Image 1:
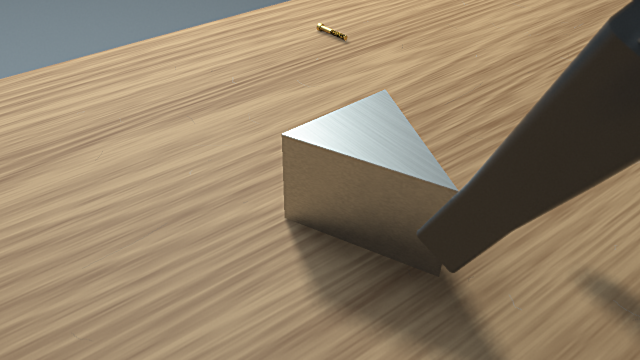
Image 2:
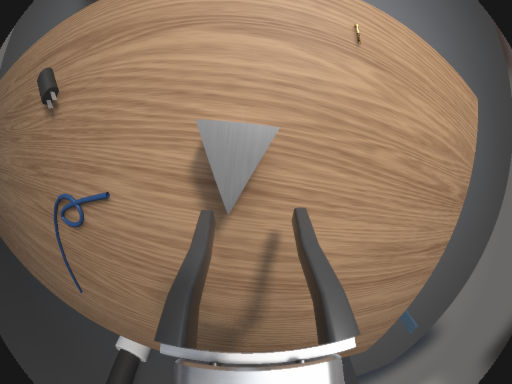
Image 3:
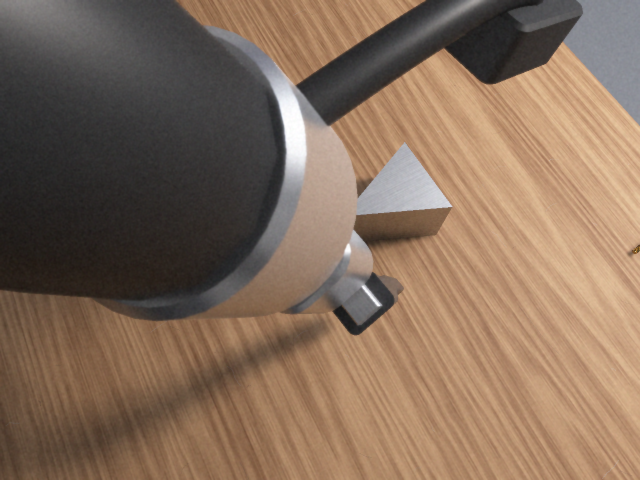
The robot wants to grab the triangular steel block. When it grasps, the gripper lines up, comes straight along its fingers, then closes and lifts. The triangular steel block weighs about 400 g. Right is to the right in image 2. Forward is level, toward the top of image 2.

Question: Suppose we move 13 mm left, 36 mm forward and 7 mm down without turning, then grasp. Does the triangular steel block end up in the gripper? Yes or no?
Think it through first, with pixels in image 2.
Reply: Open fingertips: (194, 164) and (274, 161)
Their height above the table: 24 mm
Way in: clear.
The fingers overlap it by 20 mm from their tips.
Width at the pads: 31 mm
Once gripped, the pads press on it about 25° from head-on.
Weight: about 400 g
Center of mass: (236, 151)
The pads can hold that.
Answer: Yes
